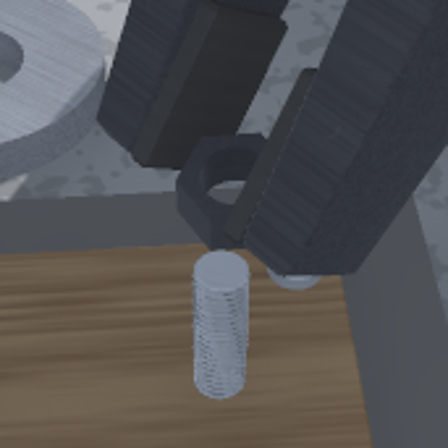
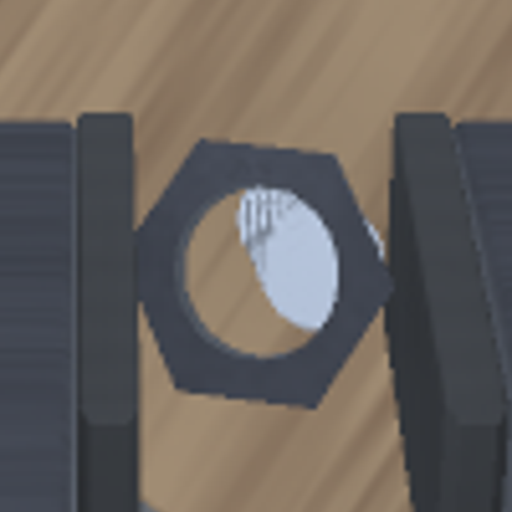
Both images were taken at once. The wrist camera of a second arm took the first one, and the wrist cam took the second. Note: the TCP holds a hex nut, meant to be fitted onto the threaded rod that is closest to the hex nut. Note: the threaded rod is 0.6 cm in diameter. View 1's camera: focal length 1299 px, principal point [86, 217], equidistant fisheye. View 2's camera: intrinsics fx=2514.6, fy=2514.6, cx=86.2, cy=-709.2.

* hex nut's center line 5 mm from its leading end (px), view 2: [256, 271]
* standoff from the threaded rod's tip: 12.4 mm
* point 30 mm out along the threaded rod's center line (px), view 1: [223, 33]
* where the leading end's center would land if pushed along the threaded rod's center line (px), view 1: [234, 296]
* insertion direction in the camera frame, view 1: [0.06, 0.71, 0.70]
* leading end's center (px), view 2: [263, 270]

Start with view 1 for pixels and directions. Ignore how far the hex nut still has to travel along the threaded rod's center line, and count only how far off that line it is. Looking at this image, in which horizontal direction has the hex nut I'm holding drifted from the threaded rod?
To the right.

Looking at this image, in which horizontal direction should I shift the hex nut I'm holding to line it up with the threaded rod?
To the left.

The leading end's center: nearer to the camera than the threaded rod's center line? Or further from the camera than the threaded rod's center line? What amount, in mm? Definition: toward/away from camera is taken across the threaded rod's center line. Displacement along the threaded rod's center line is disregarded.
nearer, 3.7 mm

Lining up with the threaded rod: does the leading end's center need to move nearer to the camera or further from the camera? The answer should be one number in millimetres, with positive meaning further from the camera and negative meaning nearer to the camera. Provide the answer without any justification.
+3.7
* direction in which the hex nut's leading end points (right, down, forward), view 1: [0.09, 0.58, 0.81]

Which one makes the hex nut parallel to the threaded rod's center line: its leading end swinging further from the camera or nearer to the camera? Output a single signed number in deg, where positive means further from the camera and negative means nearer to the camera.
-10

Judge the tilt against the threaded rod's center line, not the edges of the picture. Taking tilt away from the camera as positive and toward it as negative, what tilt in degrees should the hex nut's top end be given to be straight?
+10°
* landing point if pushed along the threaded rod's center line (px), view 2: [245, 233]
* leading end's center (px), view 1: [236, 208]
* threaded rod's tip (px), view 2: [323, 266]
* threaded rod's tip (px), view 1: [221, 269]
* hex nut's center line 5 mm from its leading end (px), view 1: [236, 176]
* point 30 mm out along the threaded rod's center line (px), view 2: [401, 385]

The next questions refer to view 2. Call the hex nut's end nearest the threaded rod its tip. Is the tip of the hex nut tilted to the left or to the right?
The tip is tilted to the right.
